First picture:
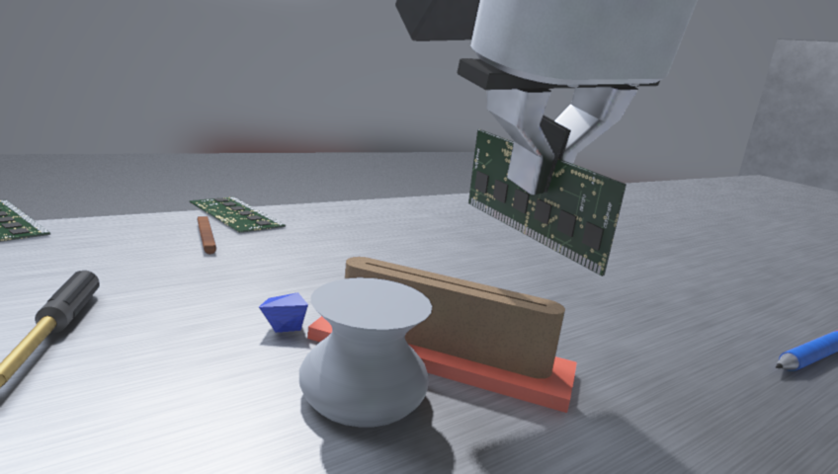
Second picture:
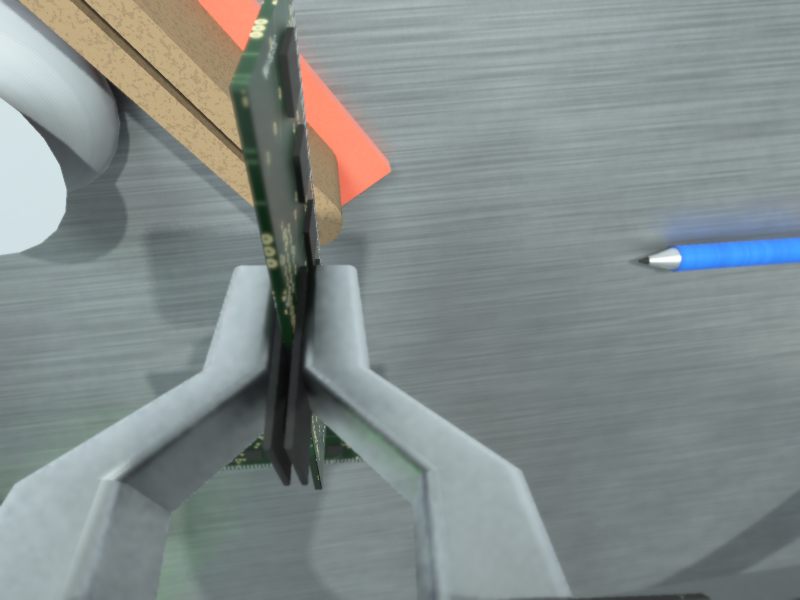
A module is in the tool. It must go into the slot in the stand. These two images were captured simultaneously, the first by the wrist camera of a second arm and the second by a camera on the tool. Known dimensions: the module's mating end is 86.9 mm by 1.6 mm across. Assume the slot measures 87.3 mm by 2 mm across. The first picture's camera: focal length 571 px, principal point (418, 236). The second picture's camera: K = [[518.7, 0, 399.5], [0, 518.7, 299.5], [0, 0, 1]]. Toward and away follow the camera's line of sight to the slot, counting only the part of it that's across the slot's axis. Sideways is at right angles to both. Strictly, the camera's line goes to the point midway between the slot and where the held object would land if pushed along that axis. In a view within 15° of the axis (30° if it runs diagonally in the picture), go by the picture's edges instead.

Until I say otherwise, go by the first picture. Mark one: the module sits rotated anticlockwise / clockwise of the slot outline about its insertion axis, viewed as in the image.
clockwise
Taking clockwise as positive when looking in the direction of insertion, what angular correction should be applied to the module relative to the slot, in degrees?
-37°
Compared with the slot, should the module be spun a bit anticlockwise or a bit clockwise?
anticlockwise
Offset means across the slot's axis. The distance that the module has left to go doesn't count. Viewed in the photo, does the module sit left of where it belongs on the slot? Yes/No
No
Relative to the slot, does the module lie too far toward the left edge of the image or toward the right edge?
It lies too far toward the right edge.
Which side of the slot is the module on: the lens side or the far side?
the far side
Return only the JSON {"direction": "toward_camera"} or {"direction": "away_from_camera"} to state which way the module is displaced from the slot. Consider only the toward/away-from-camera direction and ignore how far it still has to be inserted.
{"direction": "away_from_camera"}
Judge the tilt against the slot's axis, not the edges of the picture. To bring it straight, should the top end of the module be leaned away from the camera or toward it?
Lean it 6 degrees away from the camera.
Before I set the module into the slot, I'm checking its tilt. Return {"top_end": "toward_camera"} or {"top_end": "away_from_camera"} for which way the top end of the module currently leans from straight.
{"top_end": "toward_camera"}
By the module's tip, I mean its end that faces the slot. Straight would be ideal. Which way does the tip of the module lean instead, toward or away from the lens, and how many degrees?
Away from the lens, 6°
